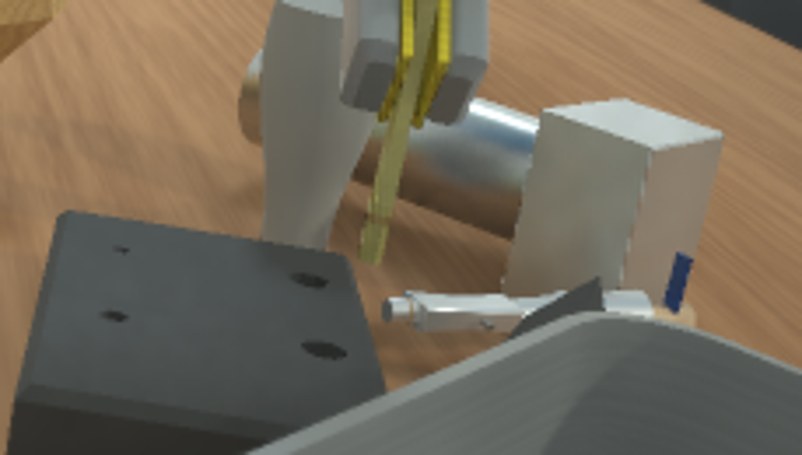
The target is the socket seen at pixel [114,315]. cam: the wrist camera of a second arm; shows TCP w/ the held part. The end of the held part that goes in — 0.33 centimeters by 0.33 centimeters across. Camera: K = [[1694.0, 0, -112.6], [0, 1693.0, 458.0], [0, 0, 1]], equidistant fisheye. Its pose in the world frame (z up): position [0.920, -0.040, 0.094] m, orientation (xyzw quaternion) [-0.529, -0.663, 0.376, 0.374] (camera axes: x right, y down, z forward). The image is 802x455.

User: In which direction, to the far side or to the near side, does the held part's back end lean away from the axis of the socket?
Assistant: Far side

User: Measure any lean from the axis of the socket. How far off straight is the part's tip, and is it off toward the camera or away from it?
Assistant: 5°, toward the camera

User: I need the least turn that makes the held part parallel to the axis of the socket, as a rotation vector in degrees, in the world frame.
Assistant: [2, 5, 0]

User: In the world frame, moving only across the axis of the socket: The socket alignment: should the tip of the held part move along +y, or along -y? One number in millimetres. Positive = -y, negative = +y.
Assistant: +34.4

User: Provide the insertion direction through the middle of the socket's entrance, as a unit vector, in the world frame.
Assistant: [0.00, 0.00, -1.00]

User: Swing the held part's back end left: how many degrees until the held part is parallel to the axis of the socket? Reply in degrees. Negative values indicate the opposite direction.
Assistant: +2

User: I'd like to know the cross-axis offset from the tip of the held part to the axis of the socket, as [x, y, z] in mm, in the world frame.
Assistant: [1.0, -34.4, 0.0]
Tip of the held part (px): (368, 261)
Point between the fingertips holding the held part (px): (411, 94)
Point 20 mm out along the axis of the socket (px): (135, 182)
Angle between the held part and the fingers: 43°
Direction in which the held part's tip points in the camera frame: [-0.15, 0.92, 0.36]
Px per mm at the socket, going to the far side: 2.5

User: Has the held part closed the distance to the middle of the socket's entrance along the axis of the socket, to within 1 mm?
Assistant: No
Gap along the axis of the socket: 13.9 mm
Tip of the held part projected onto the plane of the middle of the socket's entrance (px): (349, 351)
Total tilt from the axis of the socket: 6°
